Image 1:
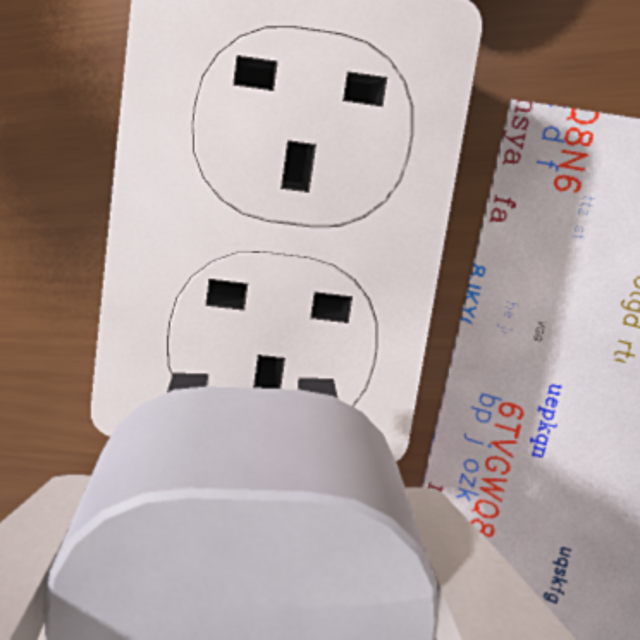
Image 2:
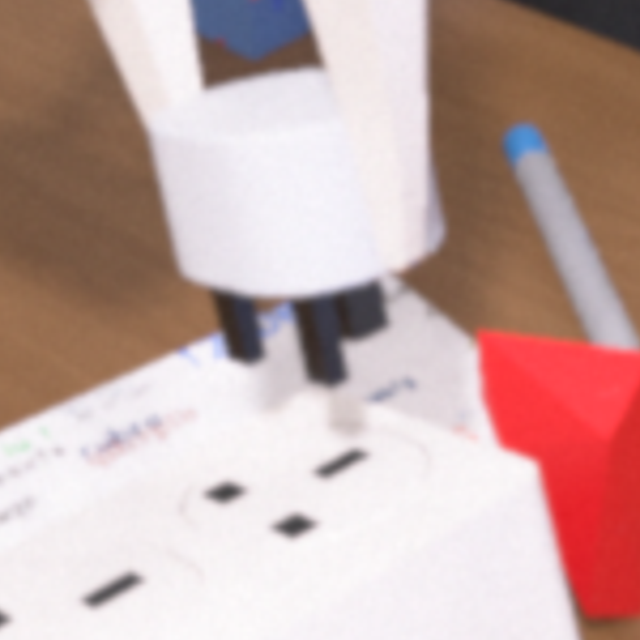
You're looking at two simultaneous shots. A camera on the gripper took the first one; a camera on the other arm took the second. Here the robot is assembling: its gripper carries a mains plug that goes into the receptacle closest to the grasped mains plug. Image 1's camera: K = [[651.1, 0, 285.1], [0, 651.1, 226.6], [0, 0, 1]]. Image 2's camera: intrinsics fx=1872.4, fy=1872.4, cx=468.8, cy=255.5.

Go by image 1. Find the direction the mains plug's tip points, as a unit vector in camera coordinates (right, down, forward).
[-0.03, -0.22, 0.97]
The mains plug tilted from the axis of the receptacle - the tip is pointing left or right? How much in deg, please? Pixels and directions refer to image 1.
right, 1°
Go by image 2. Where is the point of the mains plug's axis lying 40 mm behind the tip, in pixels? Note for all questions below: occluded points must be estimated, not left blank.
(283, 120)
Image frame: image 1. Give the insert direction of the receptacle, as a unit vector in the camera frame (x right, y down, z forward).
[-0.04, -0.15, 0.99]
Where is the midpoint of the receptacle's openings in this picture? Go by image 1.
(273, 344)
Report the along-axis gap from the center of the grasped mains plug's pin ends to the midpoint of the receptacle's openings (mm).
20.9 mm
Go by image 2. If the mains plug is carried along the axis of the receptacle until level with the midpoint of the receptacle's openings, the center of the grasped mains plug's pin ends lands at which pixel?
(362, 461)
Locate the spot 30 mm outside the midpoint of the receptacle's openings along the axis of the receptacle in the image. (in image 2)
(258, 322)
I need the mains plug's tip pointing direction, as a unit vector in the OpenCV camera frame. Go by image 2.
[0.17, 0.94, 0.31]
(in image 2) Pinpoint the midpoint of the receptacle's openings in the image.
(305, 483)
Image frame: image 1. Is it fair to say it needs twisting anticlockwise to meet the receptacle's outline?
No
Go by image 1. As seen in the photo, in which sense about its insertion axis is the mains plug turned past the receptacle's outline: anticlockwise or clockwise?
anticlockwise
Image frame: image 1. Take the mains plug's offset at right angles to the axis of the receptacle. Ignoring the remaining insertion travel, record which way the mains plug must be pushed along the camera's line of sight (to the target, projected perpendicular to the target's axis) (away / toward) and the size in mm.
Toward, 9.2 mm
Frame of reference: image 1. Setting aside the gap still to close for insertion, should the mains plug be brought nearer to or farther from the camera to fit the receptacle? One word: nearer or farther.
nearer
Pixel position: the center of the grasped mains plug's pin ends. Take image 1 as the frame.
(250, 433)
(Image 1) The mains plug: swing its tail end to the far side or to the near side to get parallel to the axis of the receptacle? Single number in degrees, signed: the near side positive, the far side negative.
4
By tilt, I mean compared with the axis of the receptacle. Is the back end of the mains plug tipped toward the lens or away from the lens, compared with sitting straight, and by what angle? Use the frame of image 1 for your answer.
Away from the lens, 4°
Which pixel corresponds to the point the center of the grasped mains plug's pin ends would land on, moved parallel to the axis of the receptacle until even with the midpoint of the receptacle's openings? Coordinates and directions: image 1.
(251, 387)
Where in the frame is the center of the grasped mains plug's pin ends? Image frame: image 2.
(331, 351)
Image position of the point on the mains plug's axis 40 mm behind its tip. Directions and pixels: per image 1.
(244, 609)
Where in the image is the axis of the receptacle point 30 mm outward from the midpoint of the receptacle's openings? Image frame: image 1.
(277, 405)
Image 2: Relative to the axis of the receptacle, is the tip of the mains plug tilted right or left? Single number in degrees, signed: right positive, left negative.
-4
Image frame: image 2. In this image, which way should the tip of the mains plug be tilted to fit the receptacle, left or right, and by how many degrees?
Right, 4 degrees
